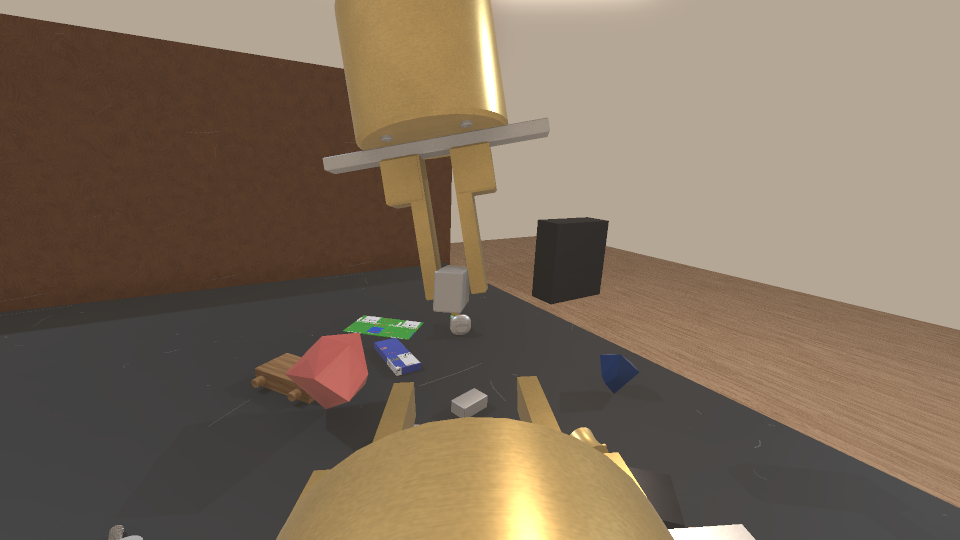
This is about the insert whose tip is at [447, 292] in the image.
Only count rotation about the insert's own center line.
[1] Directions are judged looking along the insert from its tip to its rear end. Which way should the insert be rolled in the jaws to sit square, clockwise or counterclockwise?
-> Counterclockwise
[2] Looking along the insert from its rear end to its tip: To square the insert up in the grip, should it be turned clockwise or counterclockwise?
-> Clockwise
